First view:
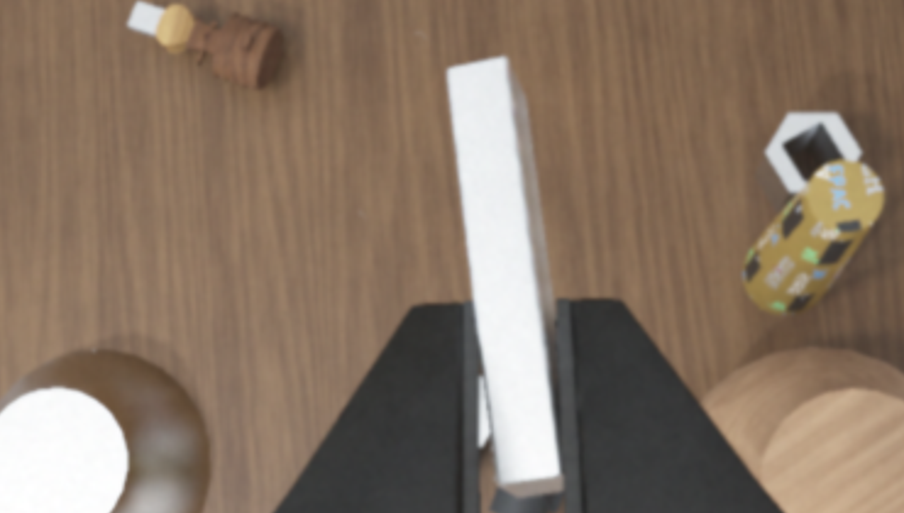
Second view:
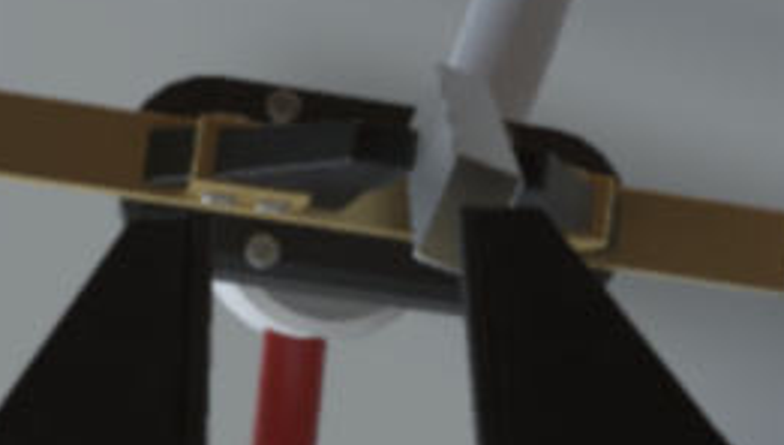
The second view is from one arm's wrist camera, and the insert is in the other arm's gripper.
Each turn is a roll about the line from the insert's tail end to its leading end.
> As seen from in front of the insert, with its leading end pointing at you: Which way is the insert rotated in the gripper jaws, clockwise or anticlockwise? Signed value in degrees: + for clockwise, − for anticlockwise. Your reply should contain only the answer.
11

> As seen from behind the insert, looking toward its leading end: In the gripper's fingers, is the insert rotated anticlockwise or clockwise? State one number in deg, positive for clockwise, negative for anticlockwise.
-11

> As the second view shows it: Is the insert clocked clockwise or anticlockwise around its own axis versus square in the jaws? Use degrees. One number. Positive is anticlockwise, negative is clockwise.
-11
